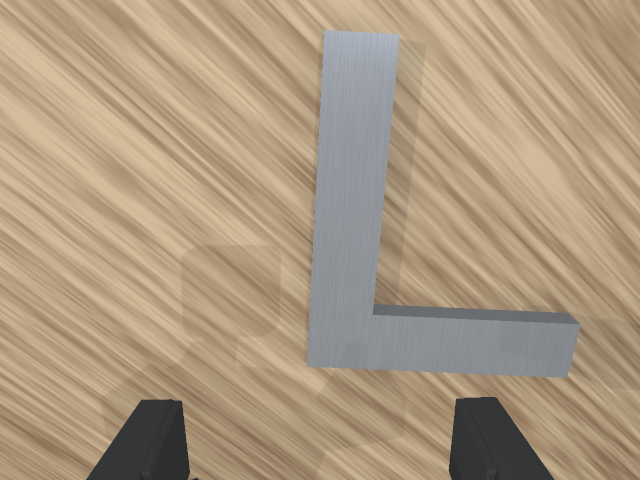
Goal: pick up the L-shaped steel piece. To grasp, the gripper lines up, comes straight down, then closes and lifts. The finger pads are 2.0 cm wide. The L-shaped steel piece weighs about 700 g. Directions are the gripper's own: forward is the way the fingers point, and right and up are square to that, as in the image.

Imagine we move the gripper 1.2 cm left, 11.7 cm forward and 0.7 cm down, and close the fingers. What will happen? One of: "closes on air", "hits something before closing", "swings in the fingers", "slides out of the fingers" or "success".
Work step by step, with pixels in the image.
Open fingertips: (227, 272) and (356, 271)
Their height above the table: 0.6 cm
Way in: a finger hits the L-shaped steel piece at (358, 255).
Answer: hits something before closing

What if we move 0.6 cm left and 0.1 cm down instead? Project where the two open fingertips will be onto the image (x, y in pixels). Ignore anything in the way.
(159, 439) and (424, 437)

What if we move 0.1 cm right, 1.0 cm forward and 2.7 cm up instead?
(193, 311) and (454, 309)
